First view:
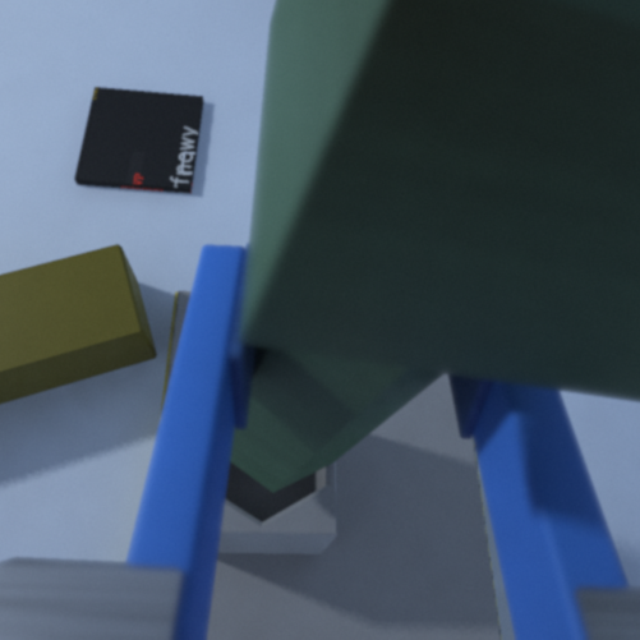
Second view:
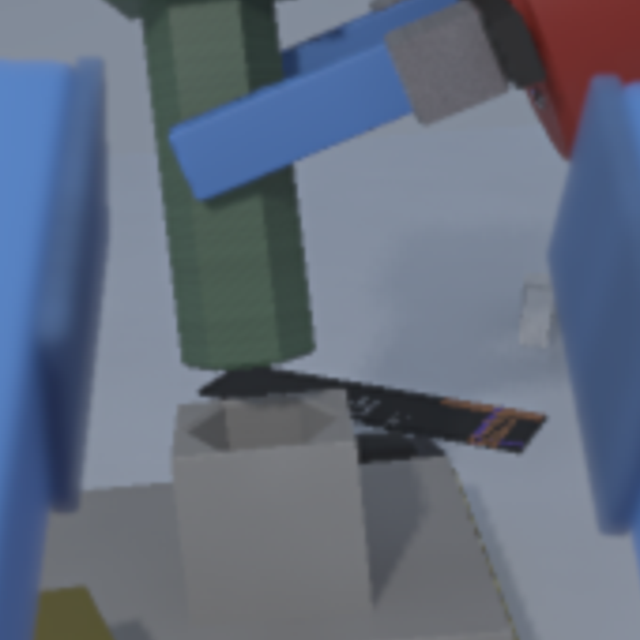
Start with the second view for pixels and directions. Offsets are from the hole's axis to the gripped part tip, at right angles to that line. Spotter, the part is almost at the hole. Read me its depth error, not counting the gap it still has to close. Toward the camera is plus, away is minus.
-2 mm

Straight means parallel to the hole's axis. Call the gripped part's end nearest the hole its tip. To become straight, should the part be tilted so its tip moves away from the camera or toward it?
It should be tilted so its tip moves away from the camera.

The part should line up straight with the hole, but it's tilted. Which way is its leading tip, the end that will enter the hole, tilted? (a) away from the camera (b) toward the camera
b

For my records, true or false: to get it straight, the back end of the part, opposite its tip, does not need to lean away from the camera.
True

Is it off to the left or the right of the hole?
left

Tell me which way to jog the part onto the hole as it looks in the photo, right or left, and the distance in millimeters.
Right, 1 millimeter
